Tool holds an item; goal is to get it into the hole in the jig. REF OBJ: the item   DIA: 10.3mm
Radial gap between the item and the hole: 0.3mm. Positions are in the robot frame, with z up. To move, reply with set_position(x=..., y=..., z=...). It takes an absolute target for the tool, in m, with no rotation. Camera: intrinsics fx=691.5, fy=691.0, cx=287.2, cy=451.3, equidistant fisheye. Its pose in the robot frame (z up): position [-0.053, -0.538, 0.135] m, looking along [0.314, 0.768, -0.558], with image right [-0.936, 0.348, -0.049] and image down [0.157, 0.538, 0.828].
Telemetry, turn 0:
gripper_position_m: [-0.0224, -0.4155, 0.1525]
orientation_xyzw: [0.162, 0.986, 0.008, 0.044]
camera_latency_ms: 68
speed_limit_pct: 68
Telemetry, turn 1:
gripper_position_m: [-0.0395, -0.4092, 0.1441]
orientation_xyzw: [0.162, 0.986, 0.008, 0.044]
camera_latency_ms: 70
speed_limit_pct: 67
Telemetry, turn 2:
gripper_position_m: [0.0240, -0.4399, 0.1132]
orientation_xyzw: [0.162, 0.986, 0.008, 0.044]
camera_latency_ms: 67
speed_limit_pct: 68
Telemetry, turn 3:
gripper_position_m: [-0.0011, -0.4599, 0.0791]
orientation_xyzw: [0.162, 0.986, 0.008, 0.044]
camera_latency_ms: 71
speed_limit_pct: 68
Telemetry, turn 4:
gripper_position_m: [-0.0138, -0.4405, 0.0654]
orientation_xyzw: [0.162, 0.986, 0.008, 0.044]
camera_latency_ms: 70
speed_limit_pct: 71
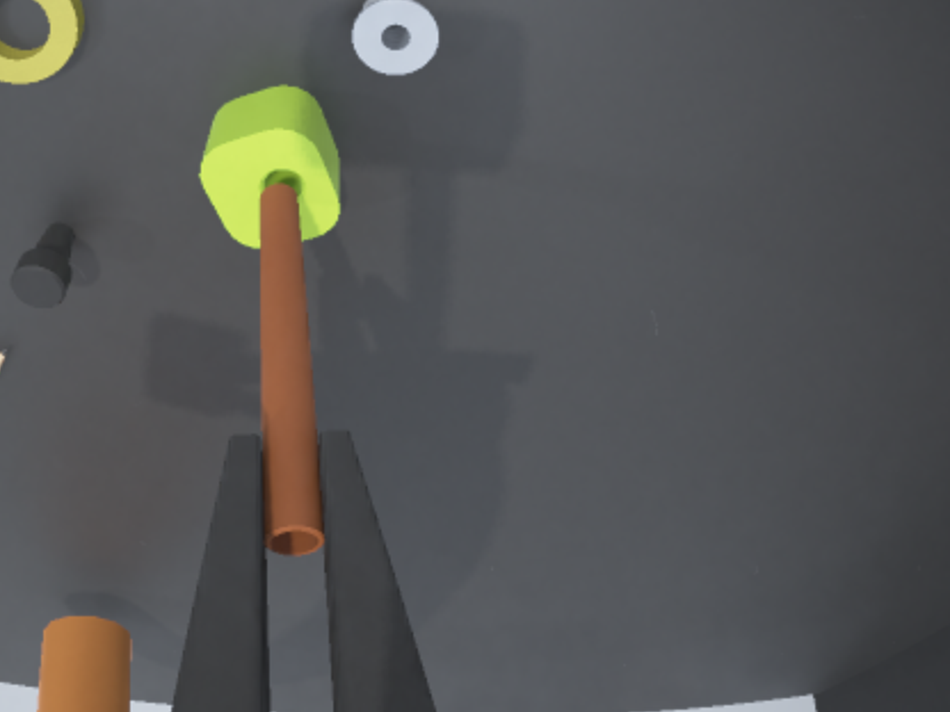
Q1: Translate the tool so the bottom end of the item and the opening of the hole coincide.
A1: set_position(x=-0.0141, y=-0.4394, z=0.0583)
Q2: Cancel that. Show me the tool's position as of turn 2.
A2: [0.0240, -0.4399, 0.1132]
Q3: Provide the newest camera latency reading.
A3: 70 ms
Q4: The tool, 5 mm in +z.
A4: set_position(x=-0.0138, y=-0.4405, z=0.0704)
